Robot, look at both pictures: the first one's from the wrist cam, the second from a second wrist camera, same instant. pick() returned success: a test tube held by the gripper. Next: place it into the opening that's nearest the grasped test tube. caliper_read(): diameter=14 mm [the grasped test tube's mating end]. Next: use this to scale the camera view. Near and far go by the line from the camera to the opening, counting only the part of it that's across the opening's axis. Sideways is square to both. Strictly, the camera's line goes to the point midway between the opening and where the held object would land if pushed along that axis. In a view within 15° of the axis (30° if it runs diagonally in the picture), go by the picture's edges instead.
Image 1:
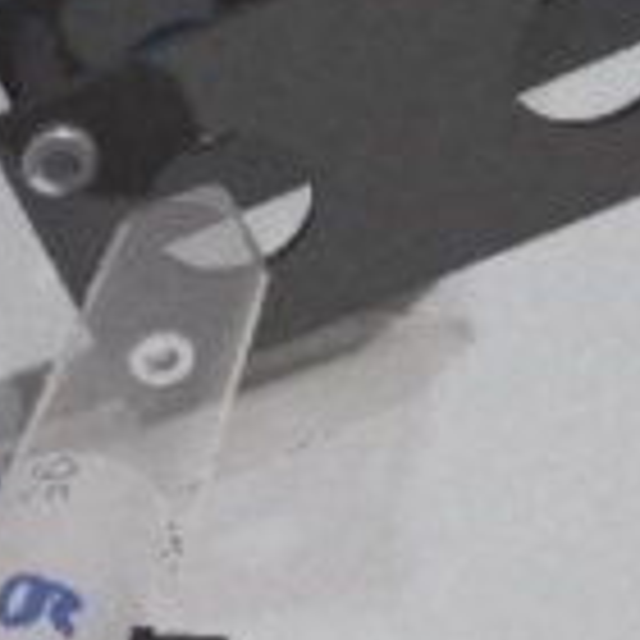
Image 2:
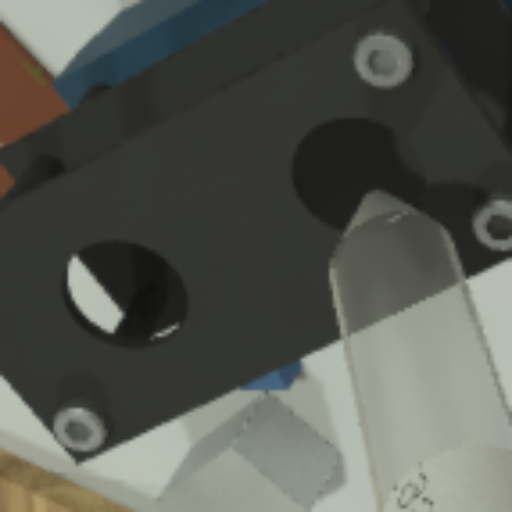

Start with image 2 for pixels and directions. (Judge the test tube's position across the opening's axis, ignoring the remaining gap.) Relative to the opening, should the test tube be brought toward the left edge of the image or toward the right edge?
It should be brought toward the left edge.

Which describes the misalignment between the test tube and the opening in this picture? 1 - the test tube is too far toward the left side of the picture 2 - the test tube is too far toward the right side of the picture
2

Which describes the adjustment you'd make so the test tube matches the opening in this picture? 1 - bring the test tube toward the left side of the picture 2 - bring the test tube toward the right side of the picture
1

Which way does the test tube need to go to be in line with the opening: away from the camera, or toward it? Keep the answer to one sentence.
It needs to go toward the camera.

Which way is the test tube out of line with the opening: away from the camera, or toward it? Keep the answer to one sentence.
It is out of line away from the camera.

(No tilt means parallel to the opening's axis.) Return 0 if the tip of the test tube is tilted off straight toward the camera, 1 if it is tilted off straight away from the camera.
1

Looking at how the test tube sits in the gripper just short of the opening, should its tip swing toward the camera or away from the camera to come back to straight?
Its tip should swing 9° toward the camera.

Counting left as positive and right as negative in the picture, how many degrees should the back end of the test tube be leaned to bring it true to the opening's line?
19°
